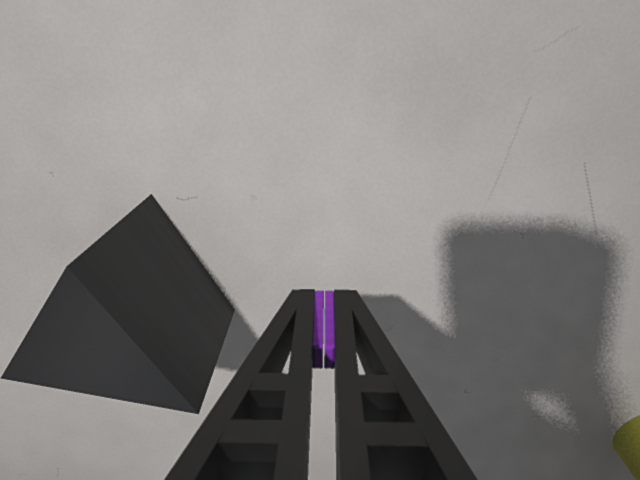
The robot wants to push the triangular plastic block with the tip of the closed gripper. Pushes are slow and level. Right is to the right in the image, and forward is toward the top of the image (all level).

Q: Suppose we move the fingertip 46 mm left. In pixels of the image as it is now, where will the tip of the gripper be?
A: (95, 296)

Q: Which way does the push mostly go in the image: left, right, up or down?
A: left

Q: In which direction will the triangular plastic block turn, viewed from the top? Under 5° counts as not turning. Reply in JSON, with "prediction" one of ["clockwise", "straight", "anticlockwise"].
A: {"prediction": "anticlockwise"}

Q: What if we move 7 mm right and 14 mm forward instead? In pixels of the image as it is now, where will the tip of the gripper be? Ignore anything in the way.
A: (365, 234)

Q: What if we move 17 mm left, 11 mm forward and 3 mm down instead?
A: (237, 240)
